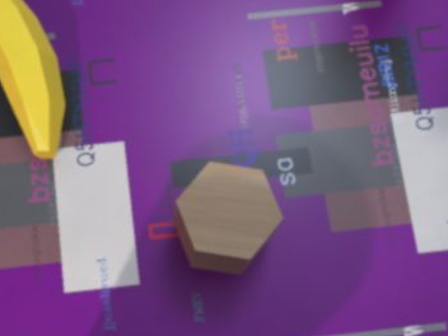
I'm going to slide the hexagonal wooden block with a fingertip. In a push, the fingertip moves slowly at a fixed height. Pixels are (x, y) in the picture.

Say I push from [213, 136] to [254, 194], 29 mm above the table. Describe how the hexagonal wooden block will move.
It slides, and turns clockwise by about 25° (seen from above).
